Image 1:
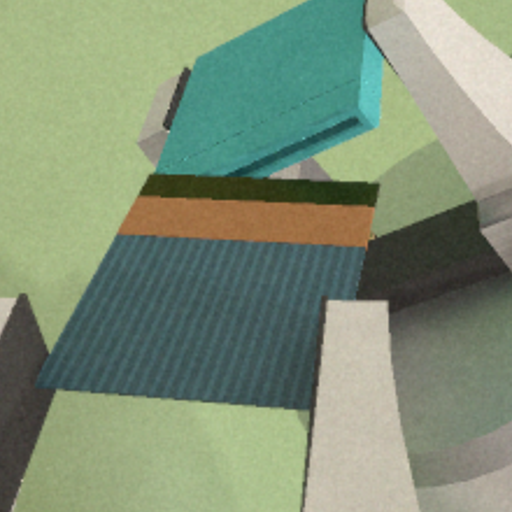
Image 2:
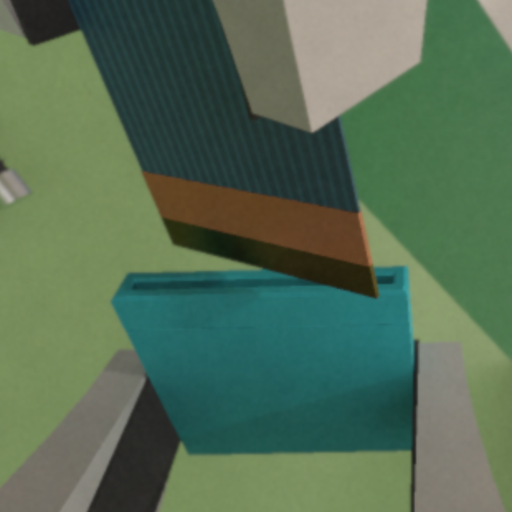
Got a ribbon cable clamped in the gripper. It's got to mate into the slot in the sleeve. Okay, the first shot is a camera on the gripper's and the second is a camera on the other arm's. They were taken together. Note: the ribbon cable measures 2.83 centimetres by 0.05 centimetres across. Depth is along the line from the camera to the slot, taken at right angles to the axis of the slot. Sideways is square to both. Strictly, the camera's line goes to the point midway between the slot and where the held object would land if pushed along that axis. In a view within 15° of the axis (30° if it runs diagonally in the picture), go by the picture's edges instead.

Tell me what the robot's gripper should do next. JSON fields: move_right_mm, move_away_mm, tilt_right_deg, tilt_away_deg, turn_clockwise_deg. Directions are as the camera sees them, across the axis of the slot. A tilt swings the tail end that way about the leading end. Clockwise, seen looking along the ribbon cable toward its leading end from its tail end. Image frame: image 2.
{"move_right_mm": -0.8, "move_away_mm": 0.8, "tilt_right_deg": 3, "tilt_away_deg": -6, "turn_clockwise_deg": -27}
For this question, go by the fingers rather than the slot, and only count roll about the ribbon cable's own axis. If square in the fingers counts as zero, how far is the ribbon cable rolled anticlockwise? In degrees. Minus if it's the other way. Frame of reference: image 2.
4.6
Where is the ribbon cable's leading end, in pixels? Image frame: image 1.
x=262, y=179
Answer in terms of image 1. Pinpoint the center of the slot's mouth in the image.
x=256, y=166
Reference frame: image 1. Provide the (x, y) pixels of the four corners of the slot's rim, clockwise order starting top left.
x=161, y=205, x=354, y=117, x=360, y=125, x=167, y=211
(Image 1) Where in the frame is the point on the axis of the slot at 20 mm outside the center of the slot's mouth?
x=225, y=302
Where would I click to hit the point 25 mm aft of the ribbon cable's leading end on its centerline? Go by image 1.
x=192, y=358
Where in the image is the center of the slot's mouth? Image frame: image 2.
x=261, y=280
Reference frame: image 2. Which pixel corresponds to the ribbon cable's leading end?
x=266, y=267
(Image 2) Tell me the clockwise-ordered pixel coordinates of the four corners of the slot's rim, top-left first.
x=134, y=280, x=393, y=273, x=392, y=281, x=129, y=288
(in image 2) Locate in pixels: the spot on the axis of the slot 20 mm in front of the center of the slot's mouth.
x=217, y=121
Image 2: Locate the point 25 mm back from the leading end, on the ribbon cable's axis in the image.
x=189, y=39
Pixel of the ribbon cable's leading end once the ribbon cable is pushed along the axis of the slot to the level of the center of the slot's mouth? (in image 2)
x=270, y=283
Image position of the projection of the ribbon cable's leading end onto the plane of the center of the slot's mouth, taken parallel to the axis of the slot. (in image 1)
x=265, y=165
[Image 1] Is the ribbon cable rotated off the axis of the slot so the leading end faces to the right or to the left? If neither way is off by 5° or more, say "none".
Right
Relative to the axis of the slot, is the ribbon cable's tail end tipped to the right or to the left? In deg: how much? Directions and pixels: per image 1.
Left, 6.7°
